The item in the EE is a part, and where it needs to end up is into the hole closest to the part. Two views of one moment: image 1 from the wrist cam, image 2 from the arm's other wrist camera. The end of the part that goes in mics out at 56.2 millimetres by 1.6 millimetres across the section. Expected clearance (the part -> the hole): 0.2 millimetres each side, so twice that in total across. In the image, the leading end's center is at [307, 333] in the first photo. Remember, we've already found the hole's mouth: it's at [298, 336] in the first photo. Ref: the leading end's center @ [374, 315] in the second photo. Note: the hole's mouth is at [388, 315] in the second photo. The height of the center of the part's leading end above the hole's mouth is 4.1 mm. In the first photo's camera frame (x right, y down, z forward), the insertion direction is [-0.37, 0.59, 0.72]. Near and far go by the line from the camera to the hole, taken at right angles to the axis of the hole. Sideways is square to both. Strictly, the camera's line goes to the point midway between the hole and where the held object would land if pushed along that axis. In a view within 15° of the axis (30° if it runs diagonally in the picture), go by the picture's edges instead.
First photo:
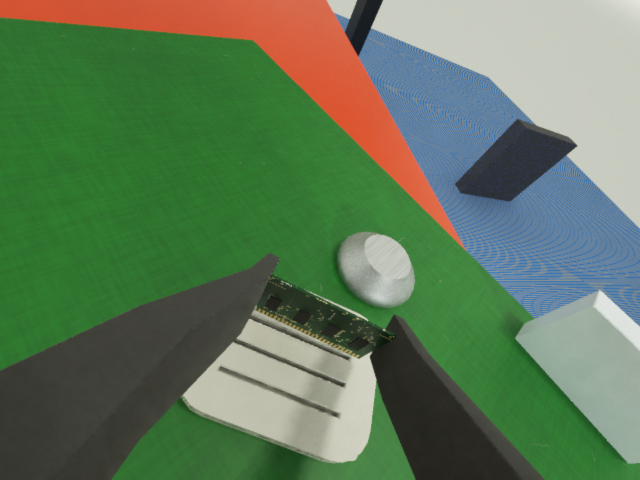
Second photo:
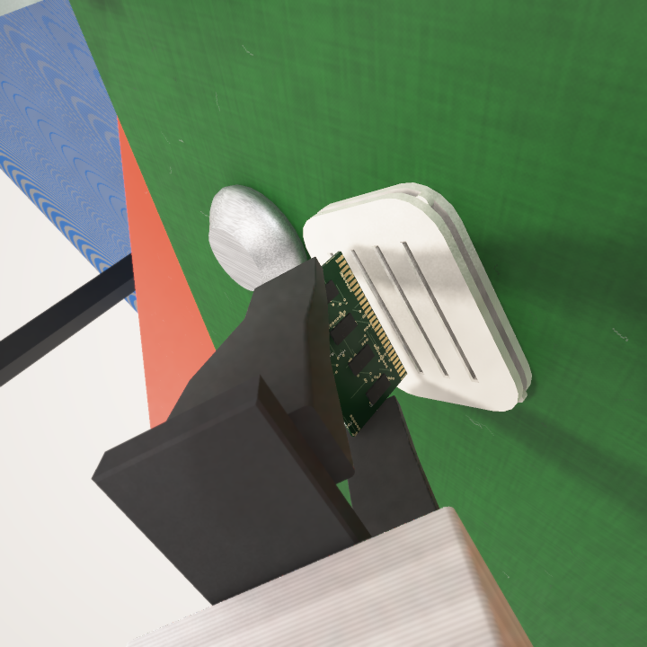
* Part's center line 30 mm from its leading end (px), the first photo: [331, 310]
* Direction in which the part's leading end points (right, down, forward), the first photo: [-0.36, 0.56, 0.75]
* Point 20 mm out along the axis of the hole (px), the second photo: [353, 349]
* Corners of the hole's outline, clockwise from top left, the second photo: [350, 252], [354, 251], [422, 372], [418, 372]
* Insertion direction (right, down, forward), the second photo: [0.66, -0.61, 0.44]
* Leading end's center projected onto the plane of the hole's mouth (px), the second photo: [381, 308]
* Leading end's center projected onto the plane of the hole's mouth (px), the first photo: [305, 336]
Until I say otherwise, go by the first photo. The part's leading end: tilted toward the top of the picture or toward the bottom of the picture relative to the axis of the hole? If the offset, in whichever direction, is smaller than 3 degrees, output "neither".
neither
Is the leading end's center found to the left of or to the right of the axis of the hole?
Right
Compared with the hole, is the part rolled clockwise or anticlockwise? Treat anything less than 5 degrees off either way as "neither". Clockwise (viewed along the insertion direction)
neither
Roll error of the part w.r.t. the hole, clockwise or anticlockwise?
Clockwise
